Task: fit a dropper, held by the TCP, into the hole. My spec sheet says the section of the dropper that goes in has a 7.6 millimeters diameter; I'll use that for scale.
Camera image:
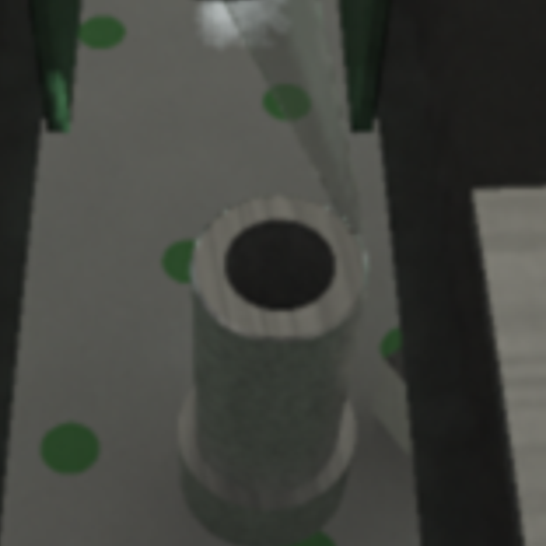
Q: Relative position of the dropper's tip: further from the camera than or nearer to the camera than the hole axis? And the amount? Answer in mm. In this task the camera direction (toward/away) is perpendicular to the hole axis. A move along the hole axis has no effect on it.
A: nearer, 3 mm
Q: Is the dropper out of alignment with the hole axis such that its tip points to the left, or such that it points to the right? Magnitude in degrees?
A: right, 16°
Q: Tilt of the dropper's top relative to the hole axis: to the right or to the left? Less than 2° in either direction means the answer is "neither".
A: left
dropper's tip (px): (356, 227)
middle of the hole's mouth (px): (280, 264)
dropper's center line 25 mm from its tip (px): (290, 47)
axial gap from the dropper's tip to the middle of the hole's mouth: 12 mm
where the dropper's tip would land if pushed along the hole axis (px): (345, 299)
